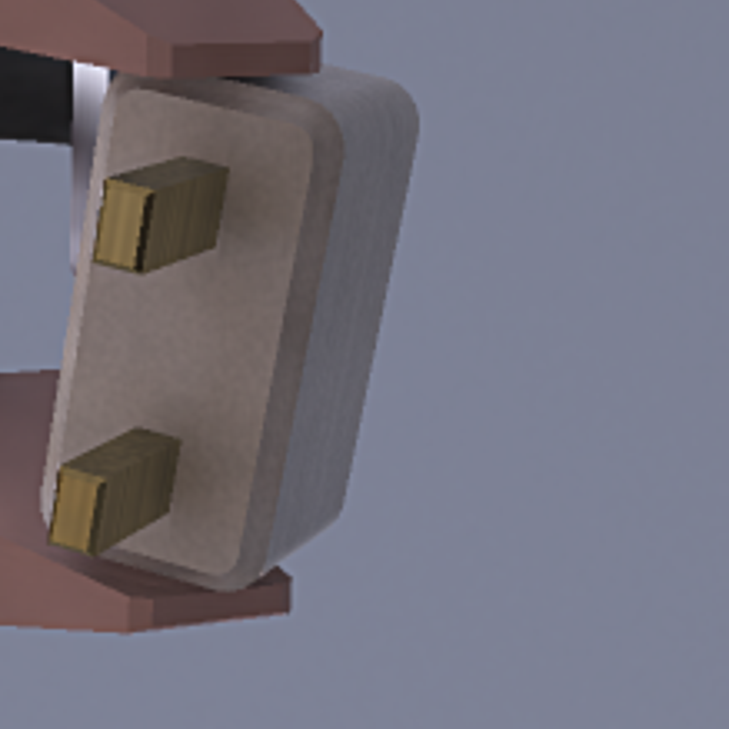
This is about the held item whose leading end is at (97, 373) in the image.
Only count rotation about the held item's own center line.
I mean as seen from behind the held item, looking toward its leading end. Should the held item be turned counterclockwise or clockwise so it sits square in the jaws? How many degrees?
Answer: Clockwise, 8°
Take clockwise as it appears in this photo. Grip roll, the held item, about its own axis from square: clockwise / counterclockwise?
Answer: Clockwise
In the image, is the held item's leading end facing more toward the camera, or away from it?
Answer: Toward
